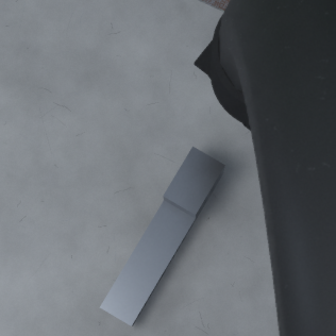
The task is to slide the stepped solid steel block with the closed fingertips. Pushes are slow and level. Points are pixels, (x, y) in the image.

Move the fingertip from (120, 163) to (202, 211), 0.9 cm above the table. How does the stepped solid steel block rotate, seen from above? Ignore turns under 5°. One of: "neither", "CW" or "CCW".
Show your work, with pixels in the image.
In the image, it goes mostly right.
The center of mass is at (171, 222).
The push's line passes above the center of mass.
Pushing right, above the center of mass, turns it clockwise.
Answer: CW
